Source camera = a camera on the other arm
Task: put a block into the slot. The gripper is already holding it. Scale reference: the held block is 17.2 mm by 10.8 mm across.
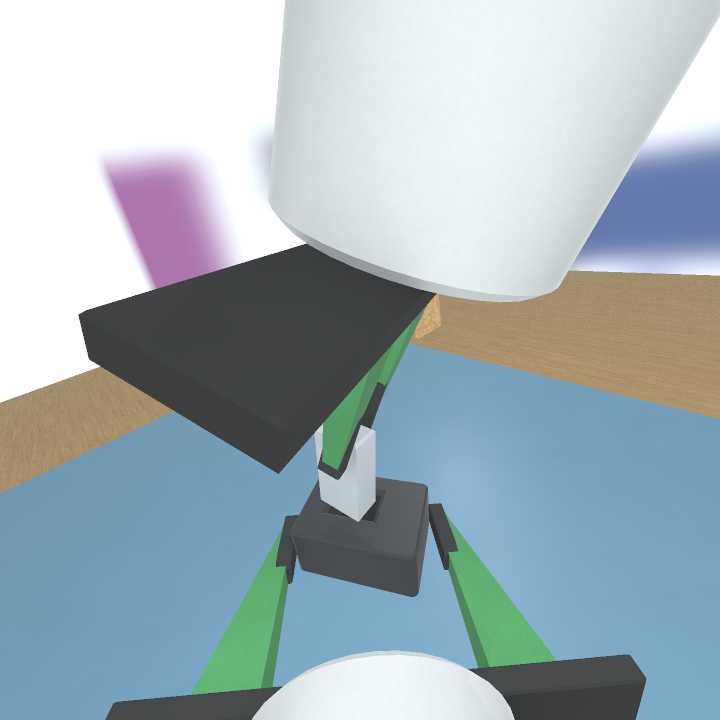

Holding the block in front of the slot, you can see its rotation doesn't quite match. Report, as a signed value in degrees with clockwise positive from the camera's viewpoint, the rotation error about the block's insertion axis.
+18.4 degrees
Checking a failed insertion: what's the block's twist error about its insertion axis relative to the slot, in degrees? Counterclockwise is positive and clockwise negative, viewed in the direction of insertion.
-18.4°
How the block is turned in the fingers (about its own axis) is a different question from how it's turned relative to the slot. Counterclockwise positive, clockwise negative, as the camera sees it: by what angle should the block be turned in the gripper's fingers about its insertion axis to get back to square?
10.5°
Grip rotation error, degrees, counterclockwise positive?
-10.5°
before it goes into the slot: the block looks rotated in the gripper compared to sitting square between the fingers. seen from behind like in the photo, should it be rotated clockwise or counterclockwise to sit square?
counterclockwise
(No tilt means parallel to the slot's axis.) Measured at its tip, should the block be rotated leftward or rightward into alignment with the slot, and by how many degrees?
Rightward, 4.6°
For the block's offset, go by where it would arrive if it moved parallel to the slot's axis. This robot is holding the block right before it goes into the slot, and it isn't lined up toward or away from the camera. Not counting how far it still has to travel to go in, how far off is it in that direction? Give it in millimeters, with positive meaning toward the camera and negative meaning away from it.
+10 mm
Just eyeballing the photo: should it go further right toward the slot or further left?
It should go further right.
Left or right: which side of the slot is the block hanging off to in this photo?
left
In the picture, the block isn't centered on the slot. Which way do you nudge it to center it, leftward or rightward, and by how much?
Rightward, 2 mm
